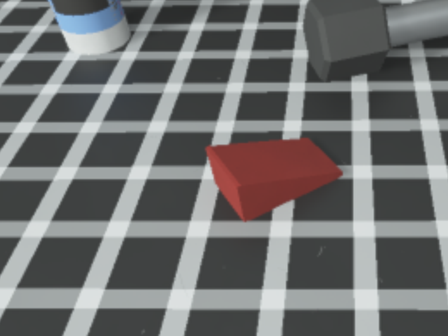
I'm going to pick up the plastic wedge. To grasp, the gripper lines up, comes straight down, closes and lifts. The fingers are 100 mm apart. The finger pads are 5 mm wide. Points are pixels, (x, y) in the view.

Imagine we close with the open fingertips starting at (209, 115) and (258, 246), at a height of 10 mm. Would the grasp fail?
No.
